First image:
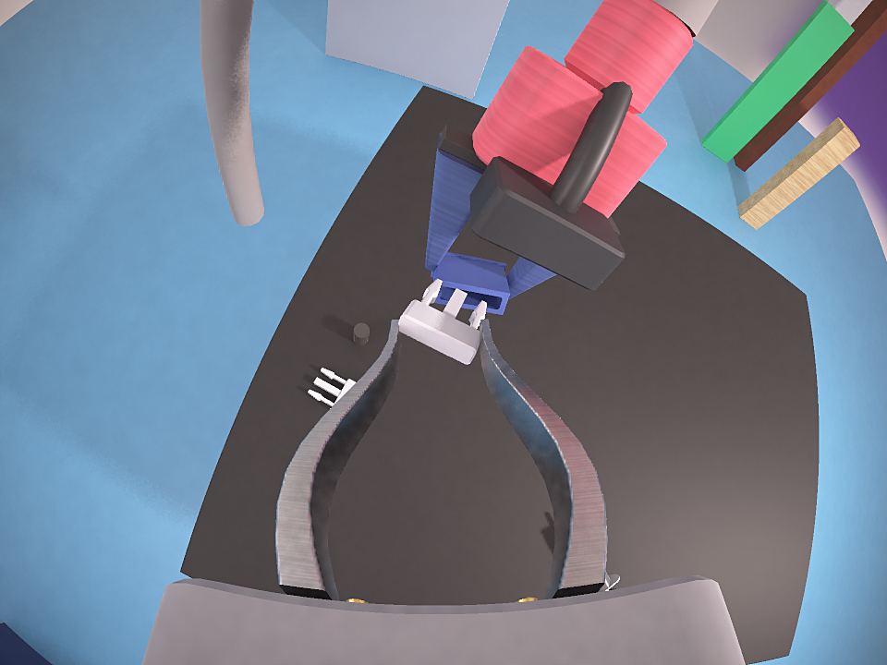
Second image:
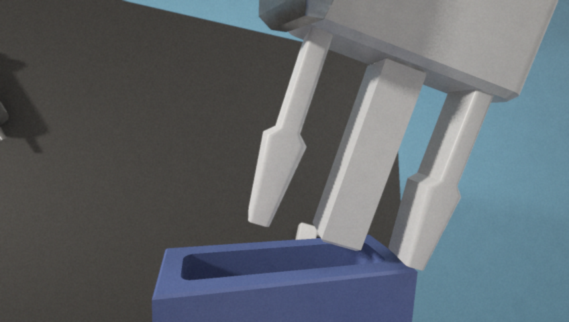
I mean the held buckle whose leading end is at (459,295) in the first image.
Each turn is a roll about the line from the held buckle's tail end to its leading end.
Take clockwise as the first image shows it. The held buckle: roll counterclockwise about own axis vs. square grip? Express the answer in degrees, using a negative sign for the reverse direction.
-21
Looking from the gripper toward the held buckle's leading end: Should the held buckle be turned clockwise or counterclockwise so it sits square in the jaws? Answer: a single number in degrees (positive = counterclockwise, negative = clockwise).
21
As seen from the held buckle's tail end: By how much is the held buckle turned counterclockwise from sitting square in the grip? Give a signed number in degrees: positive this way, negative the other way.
-21
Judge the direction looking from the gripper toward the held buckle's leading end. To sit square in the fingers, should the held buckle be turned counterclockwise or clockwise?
Counterclockwise
